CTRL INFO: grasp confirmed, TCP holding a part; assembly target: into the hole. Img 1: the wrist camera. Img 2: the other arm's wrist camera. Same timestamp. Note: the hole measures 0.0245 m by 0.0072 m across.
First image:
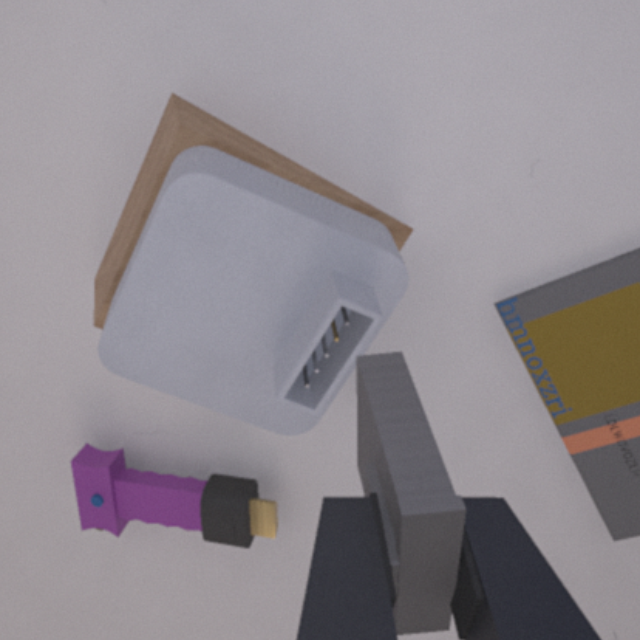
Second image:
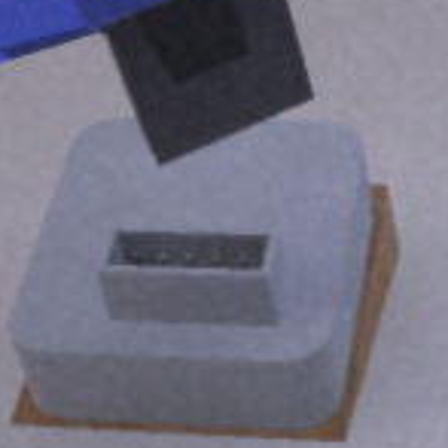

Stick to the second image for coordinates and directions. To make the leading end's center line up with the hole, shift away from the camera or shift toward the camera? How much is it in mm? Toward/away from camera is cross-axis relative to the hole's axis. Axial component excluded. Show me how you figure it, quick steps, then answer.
The second image: leading end at (229, 119), hole at (187, 249)
The first image: leading end at (377, 410), hole at (327, 360)
Let g be the gap along the axis, d the offset away from the second image's camera, and s the offset to the right in the second image
s ≈ 10.1 mm
In the second image it looks 16.5 mm out along the axis: 0.71 g + 0.71 d - 0.02 s = 16.5
In the first image it looks 6.2 mm across the axis (right is positive): -0.95 d + 0.31 s = 6.2
Solving: g = 26.8 mm, d = -3.2 mm
Final answer: away, 3.2 mm

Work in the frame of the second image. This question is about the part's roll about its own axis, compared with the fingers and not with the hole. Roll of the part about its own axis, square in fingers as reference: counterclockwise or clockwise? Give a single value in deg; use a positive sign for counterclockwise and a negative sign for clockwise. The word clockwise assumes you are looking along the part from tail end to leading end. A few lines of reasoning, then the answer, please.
Across its leading end, its midline runs from (151, 153) to (306, 85)
Square in the fingers, that would run from (149, 148) to (309, 91)
So it's rolled about 6° counterclockwise
Final answer: 6

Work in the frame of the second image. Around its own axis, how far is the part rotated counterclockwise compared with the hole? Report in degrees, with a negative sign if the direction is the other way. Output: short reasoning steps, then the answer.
Across its leading end, its midline runs from (151, 153) to (306, 85)
Matched to the hole, that would run from (149, 122) to (311, 116)
So it's rolled about 31° counterclockwise
Final answer: 31

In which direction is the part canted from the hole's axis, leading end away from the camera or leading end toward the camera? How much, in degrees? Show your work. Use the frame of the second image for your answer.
If it were straight, the part would be seen about 49° from end-on
It's seen about 46° from end-on
Its tail end leans 49 - 46 = 3° toward the camera, so its leading end points away from the camera
Final answer: away, 3 degrees

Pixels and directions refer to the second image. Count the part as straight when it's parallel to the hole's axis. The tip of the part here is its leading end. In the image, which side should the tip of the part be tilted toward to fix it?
Left

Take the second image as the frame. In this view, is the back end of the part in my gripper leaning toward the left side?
Yes
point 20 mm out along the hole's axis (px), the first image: (341, 428)
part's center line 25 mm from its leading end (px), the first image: (420, 552)
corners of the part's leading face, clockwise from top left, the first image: (356, 354), (401, 349), (396, 459), (356, 463)
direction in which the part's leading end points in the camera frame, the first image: [-0.04, -0.55, 0.83]
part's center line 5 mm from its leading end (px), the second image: (221, 95)
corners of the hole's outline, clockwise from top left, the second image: (116, 230), (269, 235), (261, 270), (105, 264)
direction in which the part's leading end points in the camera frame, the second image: [0.20, 0.69, 0.70]
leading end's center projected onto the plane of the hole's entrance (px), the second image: (255, 250)
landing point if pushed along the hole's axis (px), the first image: (352, 318)

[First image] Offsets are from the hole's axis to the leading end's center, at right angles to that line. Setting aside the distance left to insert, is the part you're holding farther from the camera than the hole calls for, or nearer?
Nearer

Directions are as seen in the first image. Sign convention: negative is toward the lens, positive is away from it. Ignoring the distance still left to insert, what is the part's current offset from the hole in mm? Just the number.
-8.4
